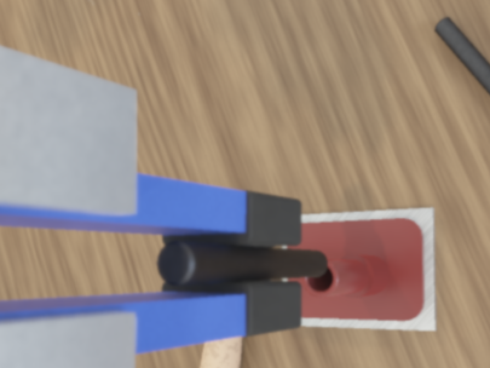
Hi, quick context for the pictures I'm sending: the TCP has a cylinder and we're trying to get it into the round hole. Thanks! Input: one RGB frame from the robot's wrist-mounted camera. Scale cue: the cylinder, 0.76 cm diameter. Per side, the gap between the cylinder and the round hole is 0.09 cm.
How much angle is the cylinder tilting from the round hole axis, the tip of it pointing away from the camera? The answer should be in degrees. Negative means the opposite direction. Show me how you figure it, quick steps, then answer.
Tip at (315, 263)
50 mm back along its center line: (230, 263)
If it were straight, that would be at (223, 263)
The difference has a component of 6.9 px toward the camera
At about 4.31 px/mm, that's 6.9 / 4.31 = 1.6 mm
Its back end leans asin(1.6 / 50) = 2° that way, so its tip points away from the camera
So: 2
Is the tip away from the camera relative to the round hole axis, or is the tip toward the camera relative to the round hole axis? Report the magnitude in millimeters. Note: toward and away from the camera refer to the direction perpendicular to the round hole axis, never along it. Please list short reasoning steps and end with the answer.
Tip at (315, 263), round hole at (319, 278)
Gap along the axis ≈ 30.1 mm
Pushed straight in, it lands at (350, 263)
Its miss has a component of 31.1 px toward the camera
Scale that way ≈ 2.86 px/mm
Offset = 31.1 / 2.86 = 10.9 mm
So: Toward, 10.9 mm
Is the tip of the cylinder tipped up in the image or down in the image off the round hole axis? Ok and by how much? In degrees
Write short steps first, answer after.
Tip at (315, 263)
50 mm back along its center line: (230, 263)
If it were straight, that would be at (223, 263)
The difference has a component of 0.3 px down in the image
At about 4.99 px/mm, that's 0.3 / 4.99 = 0.1 mm
Its back end leans asin(0.1 / 50) = 0° that way
So: 0°
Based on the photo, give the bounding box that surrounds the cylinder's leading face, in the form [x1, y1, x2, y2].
[305, 252, 326, 274]
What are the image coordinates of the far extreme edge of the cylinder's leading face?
(305, 263)
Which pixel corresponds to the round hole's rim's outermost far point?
(306, 278)
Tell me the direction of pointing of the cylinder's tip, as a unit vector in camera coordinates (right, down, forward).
[0.41, 0.01, 0.91]
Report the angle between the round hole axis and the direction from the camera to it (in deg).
21°
